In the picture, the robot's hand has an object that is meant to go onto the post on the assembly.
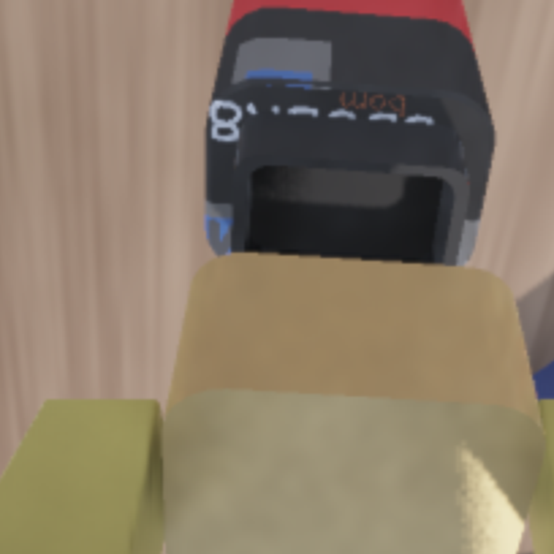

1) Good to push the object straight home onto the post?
Yes. It's lined up and straight, so push it straight on.
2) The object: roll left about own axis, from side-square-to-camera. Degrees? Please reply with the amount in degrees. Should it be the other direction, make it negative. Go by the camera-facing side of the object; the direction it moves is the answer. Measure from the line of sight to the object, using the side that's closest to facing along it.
-5
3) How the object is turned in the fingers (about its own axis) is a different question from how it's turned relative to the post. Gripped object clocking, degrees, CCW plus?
-5°
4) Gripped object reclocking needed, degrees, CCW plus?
+5°
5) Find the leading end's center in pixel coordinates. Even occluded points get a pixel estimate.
[346, 358]
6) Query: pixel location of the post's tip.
[346, 238]
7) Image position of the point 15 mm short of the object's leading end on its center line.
[347, 492]
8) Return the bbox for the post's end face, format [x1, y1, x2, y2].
[229, 152, 474, 313]
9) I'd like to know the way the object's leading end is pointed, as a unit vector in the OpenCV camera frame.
[0.00, -0.58, 0.81]
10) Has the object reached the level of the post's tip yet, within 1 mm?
no
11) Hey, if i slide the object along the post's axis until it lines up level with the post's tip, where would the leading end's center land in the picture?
[346, 236]
